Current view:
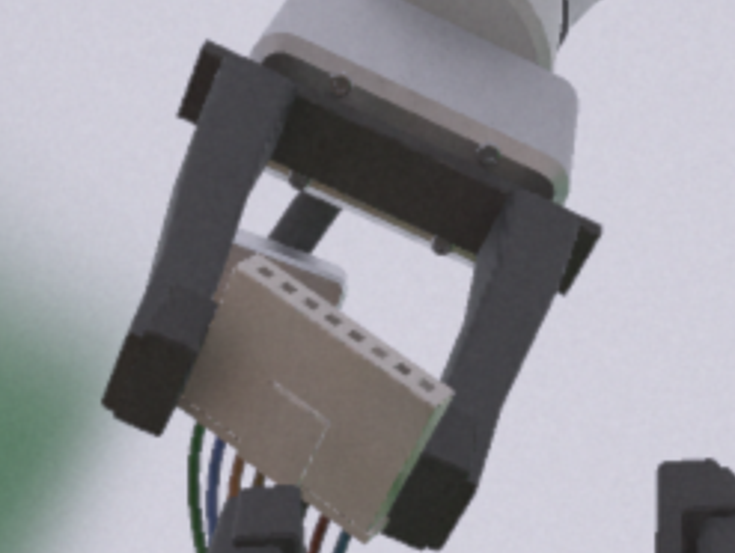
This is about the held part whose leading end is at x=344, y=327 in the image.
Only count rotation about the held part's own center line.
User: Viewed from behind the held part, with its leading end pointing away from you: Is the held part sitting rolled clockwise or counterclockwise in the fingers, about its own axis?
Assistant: counterclockwise
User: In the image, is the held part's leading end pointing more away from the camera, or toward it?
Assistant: toward
